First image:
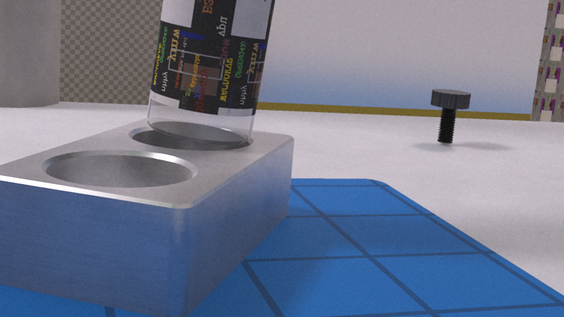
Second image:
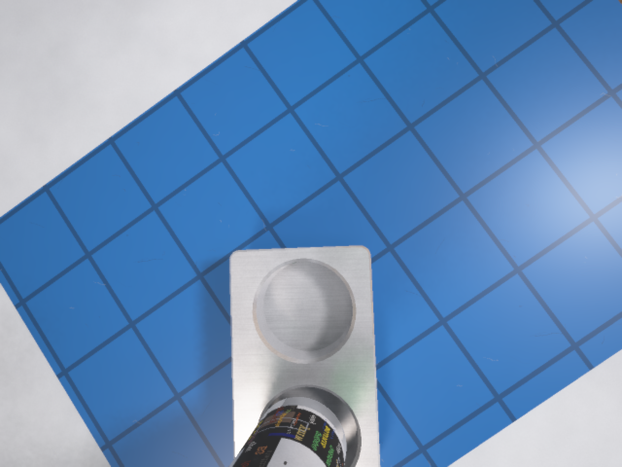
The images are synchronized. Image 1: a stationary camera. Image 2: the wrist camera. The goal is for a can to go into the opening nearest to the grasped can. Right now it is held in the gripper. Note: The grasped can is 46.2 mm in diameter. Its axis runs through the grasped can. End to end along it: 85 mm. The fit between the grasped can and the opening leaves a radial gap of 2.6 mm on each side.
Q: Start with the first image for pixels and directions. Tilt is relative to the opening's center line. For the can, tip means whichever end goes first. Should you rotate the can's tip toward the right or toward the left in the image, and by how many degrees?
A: Toward the right, 6°
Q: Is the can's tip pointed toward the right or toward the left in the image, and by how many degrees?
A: Toward the left, 6°
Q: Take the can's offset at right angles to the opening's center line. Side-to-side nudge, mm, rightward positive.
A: -2.9 mm
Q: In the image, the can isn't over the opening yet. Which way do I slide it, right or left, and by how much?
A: Left, 2.9 mm
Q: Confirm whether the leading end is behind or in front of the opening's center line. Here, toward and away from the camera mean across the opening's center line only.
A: in front
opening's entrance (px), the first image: [191, 136]
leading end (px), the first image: [198, 132]
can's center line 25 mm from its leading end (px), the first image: [207, 76]
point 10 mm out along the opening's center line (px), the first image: [192, 114]
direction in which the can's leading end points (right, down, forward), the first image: [-0.18, 0.96, 0.21]
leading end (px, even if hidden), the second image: [301, 440]
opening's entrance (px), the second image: [308, 438]
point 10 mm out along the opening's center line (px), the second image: [306, 447]
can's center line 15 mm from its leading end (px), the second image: [295, 456]
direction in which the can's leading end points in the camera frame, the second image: [0.17, 0.01, 0.99]
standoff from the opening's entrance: 2.2 mm
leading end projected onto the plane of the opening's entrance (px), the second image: [302, 438]
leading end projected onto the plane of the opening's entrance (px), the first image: [198, 137]
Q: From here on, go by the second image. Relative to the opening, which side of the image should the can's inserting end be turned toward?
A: Left
